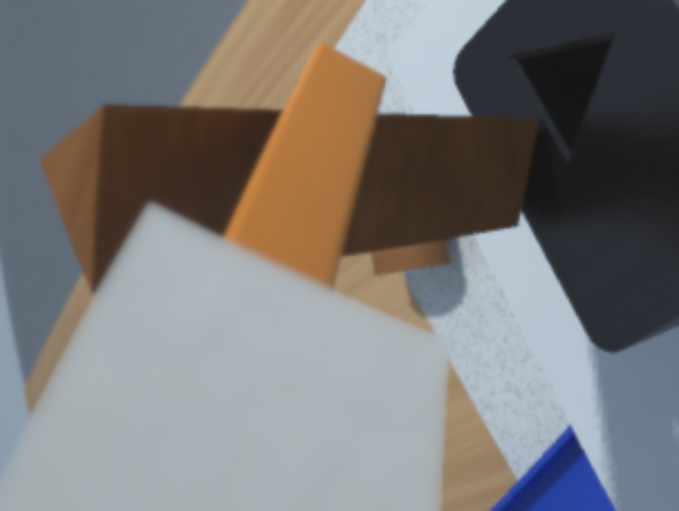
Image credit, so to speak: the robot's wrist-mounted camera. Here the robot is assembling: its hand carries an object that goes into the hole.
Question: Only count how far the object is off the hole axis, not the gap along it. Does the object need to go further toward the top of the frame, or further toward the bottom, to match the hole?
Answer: Further toward the top
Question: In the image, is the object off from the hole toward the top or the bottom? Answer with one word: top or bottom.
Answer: bottom
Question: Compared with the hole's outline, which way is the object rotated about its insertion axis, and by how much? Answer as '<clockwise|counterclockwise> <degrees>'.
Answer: counterclockwise 12
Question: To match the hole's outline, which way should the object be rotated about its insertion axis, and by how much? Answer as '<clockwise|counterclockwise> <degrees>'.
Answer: clockwise 12
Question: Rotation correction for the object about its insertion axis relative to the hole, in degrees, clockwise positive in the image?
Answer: +12
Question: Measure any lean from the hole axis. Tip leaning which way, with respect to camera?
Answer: Away from the camera.
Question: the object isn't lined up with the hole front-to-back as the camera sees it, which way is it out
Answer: back, away from the camera
